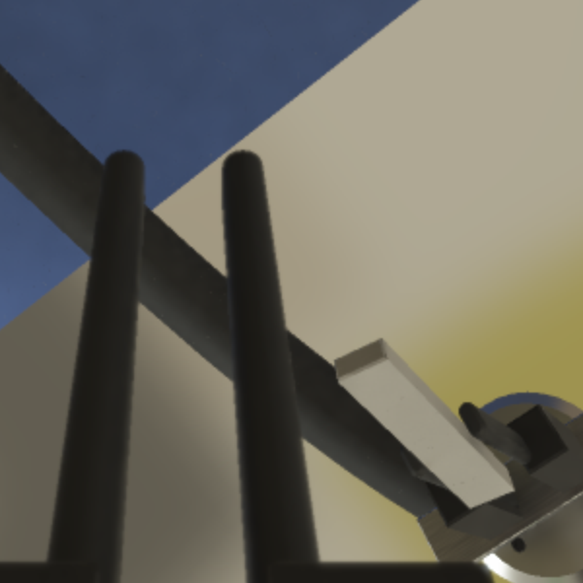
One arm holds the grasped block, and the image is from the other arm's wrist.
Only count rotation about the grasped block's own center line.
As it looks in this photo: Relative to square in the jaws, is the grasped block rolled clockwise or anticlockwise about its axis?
Clockwise
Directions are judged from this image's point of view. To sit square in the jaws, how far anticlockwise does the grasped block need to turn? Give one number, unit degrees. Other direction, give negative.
10
